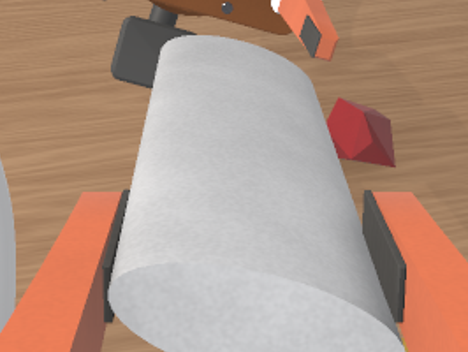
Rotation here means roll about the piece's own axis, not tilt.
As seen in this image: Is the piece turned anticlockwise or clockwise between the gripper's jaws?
clockwise

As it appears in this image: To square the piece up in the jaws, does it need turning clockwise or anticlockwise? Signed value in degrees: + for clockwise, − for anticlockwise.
-17

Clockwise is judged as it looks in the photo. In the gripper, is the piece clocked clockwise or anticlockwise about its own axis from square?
clockwise

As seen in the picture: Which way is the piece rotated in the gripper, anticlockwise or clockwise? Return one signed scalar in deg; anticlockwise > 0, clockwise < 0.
-17
